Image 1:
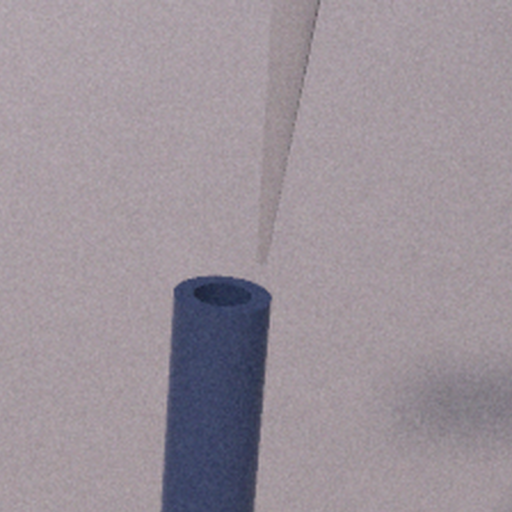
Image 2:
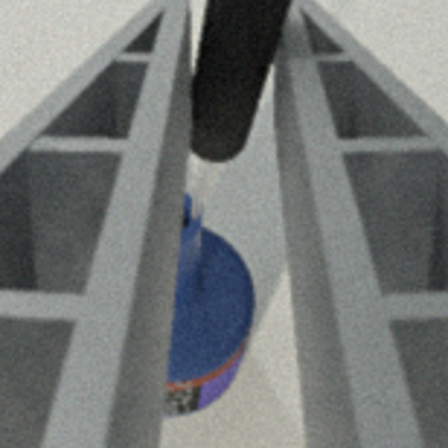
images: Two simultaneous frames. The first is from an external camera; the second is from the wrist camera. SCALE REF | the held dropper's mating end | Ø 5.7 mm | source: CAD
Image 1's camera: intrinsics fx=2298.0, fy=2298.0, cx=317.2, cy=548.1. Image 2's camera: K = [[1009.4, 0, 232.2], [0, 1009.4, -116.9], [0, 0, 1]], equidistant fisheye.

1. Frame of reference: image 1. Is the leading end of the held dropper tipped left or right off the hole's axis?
left
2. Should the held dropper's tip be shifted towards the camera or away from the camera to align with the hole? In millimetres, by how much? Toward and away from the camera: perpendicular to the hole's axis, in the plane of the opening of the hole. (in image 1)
away, 1.7 mm
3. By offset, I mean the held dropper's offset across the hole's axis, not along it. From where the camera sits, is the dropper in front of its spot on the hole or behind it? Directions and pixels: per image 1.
in front
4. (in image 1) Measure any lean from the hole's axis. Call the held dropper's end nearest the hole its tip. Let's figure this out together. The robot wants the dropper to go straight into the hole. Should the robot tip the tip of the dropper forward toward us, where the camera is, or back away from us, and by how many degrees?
Forward toward us, 4 degrees.
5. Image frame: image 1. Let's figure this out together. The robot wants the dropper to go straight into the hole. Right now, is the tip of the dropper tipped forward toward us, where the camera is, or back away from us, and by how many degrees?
Back away from us, 4 degrees.
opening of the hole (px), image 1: [222, 294]
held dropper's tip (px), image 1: [261, 262]
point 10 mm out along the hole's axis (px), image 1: [228, 207]
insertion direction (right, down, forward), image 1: [-0.08, 0.87, 0.48]
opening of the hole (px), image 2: [171, 217]
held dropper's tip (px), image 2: [194, 217]
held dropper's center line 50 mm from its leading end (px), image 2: [225, 93]
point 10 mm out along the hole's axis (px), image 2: [172, 194]
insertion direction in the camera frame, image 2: [-0.06, 0.66, 0.75]
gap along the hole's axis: 4.8 mm
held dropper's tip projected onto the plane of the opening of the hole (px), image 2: [193, 227]
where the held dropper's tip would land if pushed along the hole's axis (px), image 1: [258, 303]
